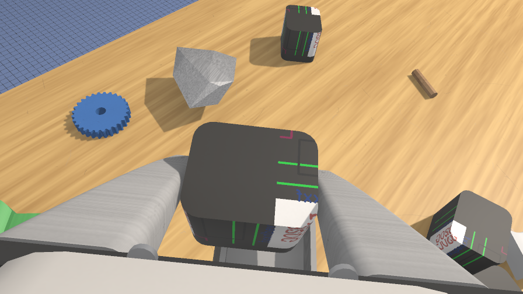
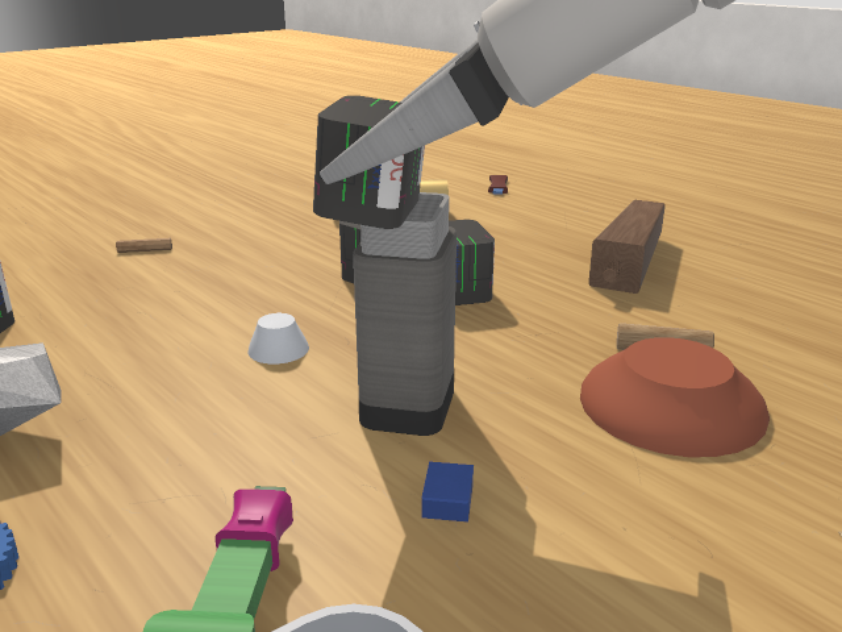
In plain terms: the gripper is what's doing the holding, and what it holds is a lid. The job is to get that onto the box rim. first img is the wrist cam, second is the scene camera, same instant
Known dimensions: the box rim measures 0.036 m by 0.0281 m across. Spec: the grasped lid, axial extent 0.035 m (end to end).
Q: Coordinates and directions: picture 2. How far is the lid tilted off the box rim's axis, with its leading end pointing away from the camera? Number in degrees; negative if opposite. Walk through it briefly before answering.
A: If it were straight, the lid would be seen about 73° from end-on
It's seen about 70° from end-on
Its upper end leans 73 - 70 = 3° nearer to the camera, so its leading end points further from the camera
Final answer: 3

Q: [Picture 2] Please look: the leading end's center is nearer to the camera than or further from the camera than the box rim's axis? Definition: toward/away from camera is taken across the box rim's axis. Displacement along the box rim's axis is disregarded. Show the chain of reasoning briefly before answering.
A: Picture 2: leading end at (367, 205), box rim at (406, 205)
Picture 1: leading end at (248, 207), box rim at (269, 242)
Let g be the gap along the axis, d the offset away from picture 2's camera, and s the offset to the right in picture 2
s ≈ -14.4 mm
In picture 2 it looks 0.2 mm out along the axis: 0.95 g + 0.3 d + 0.01 s = 0.2
In picture 1 it looks -12.5 mm across the axis (right is positive): 0.87 d + 0.49 s = -12.5
Solving: g = 2.3 mm, d = -6.3 mm
Final answer: nearer

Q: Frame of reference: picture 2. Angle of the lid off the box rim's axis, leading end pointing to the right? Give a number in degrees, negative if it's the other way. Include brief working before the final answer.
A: Leading end at (367, 205)
30 mm back along its center line: (374, 124)
If it were straight, that would be at (365, 123)
The difference has a component of 9.5 px to the right
At about 2.84 px/mm, that's 9.5 / 2.84 = 3.3 mm
Its upper end leans asin(3.3 / 30) = 6° that way, so its leading end points to the left
Final answer: -6

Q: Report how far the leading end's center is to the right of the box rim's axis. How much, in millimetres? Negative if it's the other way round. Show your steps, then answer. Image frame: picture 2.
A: Leading end at (367, 205), box rim at (406, 205)
Gap along the axis ≈ 2.2 mm
Pushed straight on, it lands at (368, 211)
Its miss has a component of 38.5 px to the left
Scale that way ≈ 2.67 px/mm
Offset = 38.5 / 2.67 = 14.4 mm
Final answer: -14.4

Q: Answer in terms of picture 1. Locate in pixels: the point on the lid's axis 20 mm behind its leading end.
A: (250, 188)

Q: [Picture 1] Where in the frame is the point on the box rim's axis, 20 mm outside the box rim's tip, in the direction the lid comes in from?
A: (276, 221)

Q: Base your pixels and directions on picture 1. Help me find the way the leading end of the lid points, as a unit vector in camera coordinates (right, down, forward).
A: [-0.08, 0.48, 0.87]

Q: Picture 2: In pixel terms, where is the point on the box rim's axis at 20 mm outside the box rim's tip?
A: (405, 153)

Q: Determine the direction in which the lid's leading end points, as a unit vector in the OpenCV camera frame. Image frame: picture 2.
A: [-0.11, 0.88, 0.46]

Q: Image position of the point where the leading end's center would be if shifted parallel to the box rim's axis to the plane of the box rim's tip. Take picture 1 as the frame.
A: (247, 210)

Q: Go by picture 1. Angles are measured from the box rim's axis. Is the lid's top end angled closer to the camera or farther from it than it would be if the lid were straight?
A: It's angled closer to the camera.
